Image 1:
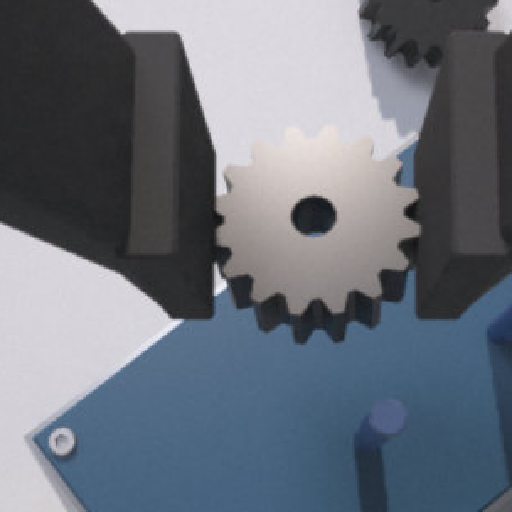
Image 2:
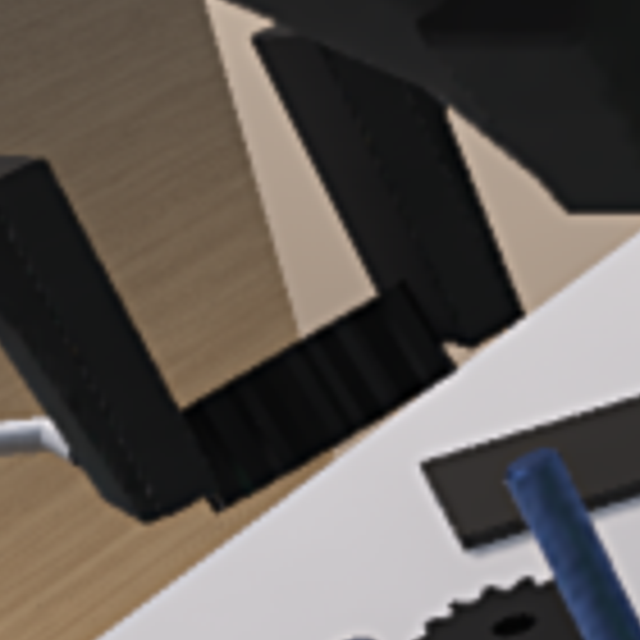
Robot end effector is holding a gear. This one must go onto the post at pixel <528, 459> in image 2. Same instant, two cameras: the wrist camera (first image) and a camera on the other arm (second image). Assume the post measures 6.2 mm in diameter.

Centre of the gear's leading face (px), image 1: (316, 252)
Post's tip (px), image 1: (388, 417)
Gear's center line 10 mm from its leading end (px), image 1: (314, 221)
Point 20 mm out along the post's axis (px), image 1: (400, 407)
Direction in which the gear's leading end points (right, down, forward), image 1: [0.03, 0.34, 0.94]
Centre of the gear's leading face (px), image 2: (338, 441)
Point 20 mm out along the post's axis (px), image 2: (446, 291)
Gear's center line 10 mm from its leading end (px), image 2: (290, 364)
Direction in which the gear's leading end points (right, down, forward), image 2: [0.50, 0.86, 0.11]
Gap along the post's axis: 6 mm
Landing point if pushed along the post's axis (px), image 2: (361, 485)
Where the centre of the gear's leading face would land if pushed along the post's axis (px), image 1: (316, 261)
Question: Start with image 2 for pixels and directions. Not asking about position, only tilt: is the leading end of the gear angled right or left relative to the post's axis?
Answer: Right
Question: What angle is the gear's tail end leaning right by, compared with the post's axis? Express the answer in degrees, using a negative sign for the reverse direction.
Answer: -5
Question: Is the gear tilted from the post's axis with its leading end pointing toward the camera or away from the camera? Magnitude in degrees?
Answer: 11° toward
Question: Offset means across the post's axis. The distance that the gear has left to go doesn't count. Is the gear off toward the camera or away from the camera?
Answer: away from the camera
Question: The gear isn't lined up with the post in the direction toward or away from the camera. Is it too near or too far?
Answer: Too far
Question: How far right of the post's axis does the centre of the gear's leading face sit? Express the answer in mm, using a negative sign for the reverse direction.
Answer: -17
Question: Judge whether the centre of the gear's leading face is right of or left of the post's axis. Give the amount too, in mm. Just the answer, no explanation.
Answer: 17 mm left
